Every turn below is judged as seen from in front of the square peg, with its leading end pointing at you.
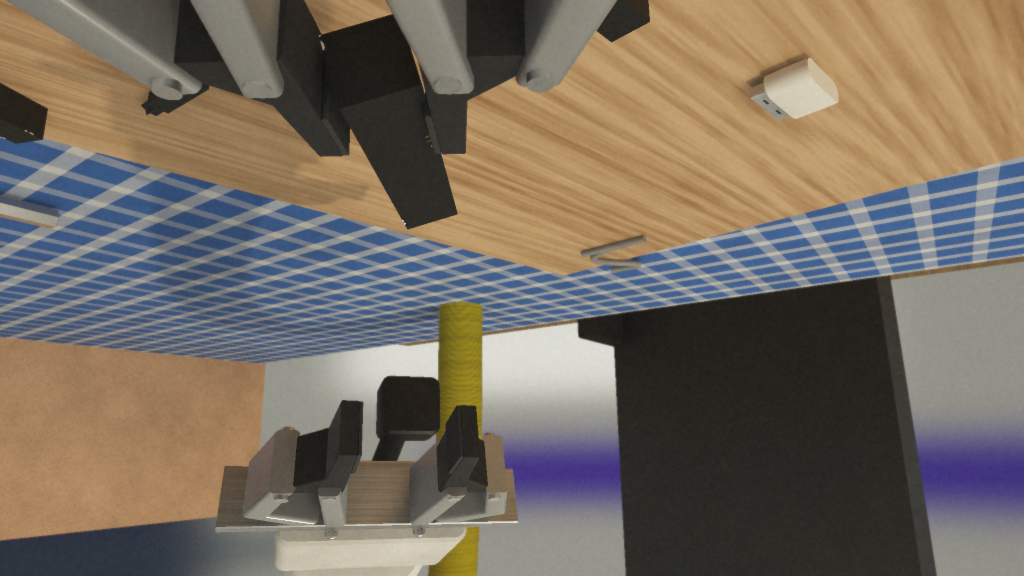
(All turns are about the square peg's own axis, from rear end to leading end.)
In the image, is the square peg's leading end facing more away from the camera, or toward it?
Away
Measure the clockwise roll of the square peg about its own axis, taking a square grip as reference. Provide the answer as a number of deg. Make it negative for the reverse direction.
16.6
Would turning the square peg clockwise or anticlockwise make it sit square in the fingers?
Anticlockwise
